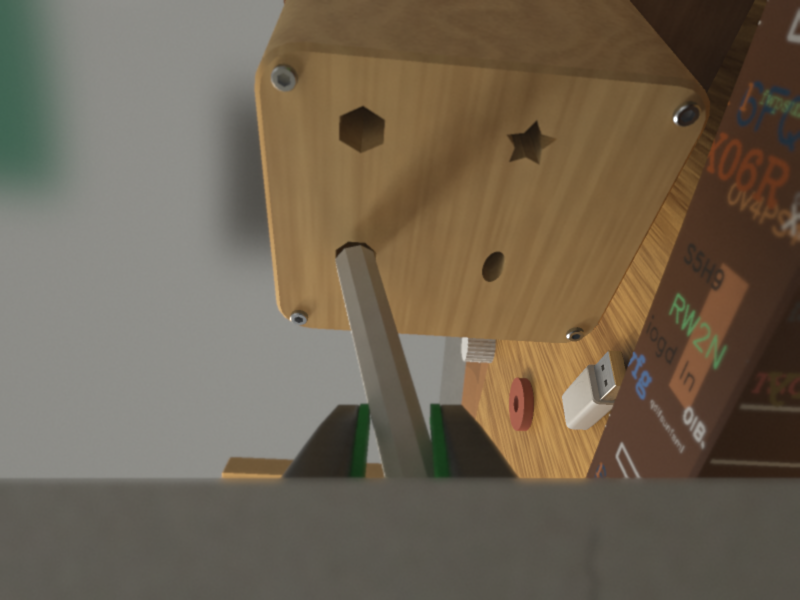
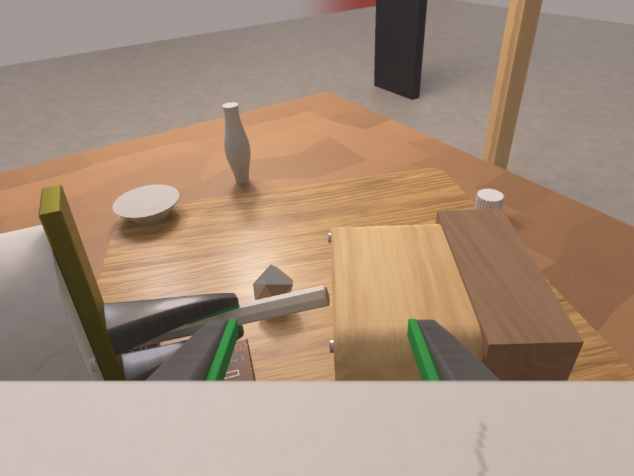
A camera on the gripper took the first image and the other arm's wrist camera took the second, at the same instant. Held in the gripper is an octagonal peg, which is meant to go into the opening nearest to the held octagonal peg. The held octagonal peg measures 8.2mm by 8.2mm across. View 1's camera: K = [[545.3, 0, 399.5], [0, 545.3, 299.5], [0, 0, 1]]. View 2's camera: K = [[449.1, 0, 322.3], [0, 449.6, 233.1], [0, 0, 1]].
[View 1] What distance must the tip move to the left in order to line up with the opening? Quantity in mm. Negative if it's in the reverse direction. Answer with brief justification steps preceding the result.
Tip at (354, 259), opening at (356, 257)
Gap along the axis ≈ 2.2 mm
Pushed straight in, it lands at (355, 252)
Its miss has a component of 1.2 px to the left
Scale that way ≈ 4.6 px/mm
Offset = 1.2 / 4.6 = 0.3 mm
=> -0.3
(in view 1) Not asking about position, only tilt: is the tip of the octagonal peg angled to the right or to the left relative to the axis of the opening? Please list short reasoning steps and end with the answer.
Tip at (354, 259)
30 mm back along its center line: (384, 370)
If it were straight, that would be at (344, 373)
The difference has a component of 39.0 px to the right
At about 5.65 px/mm, that's 39.0 / 5.65 = 6.9 mm
Its rear end leans asin(6.9 / 30) = 13° that way, so its tip points to the left
=> Left
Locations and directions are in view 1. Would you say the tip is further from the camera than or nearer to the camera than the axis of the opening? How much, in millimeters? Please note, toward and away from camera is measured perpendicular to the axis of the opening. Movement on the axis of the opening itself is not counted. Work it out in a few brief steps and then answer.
View 1: tip at (354, 259), opening at (356, 257)
View 2: tip at (327, 295), opening at (332, 292)
Let g be the gap along the axis, d the offset away from view 1's camera, and s the offset to the right in view 1
s ≈ -0.3 mm
In view 1 it looks 0.4 mm out along the axis: 0.67 g + 0.74 d = 0.4
In view 2 it looks 2.2 mm out along the axis: 1.0 g = 2.2
Solving: g = 2.2 mm, d = -1.5 mm
=> 1.5 mm nearer
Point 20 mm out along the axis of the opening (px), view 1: (350, 326)
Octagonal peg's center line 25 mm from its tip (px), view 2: (269, 307)
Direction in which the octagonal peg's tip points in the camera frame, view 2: [0.96, -0.23, -0.14]
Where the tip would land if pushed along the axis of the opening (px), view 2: (332, 294)
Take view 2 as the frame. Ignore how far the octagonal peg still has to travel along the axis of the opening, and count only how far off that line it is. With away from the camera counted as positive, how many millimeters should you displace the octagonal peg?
1.2 mm
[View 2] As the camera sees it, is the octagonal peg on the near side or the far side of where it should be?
the near side
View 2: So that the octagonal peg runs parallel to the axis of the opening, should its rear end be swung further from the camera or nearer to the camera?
Nearer
